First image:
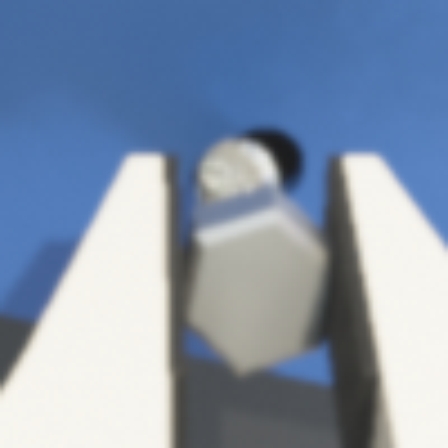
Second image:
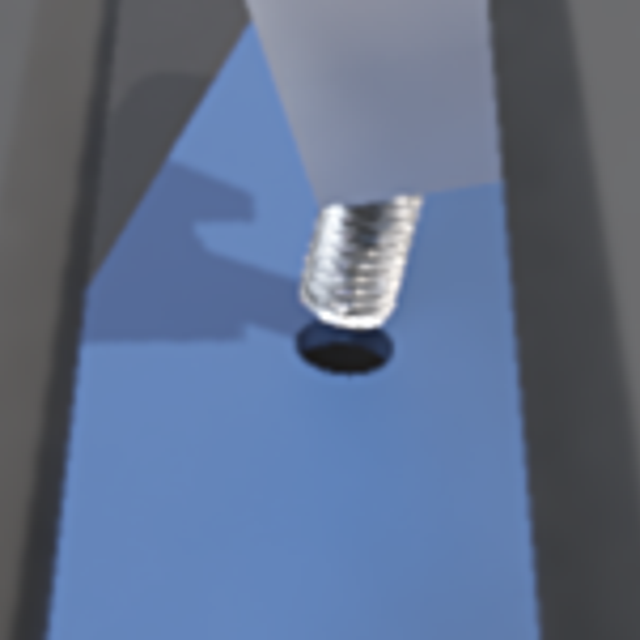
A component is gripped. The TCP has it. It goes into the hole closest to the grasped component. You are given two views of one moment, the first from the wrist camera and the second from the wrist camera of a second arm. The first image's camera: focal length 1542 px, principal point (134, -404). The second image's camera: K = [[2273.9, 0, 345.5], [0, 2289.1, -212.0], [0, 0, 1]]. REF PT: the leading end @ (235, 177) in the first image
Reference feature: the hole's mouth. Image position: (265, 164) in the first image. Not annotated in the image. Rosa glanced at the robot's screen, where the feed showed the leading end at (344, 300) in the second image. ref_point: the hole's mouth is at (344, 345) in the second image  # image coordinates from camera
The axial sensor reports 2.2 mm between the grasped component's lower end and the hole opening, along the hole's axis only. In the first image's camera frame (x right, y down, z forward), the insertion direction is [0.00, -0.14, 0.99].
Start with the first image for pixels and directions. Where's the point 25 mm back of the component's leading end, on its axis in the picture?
(257, 282)
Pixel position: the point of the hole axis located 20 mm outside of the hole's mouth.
(283, 277)
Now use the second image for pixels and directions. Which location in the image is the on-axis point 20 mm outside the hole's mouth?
(361, 130)
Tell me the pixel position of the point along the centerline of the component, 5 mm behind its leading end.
(358, 250)
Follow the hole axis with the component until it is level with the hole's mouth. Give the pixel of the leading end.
(342, 323)
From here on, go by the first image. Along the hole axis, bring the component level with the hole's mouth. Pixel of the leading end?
(234, 166)
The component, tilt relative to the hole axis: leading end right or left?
left
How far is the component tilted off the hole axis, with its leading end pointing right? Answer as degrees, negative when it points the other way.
-2
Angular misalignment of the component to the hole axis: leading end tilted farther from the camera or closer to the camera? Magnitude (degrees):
farther, 9 degrees
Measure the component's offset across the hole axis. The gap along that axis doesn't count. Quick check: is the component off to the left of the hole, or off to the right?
It's off to the left.
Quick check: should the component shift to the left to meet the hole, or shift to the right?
It should shift to the right.
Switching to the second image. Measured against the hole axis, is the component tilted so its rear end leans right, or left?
right
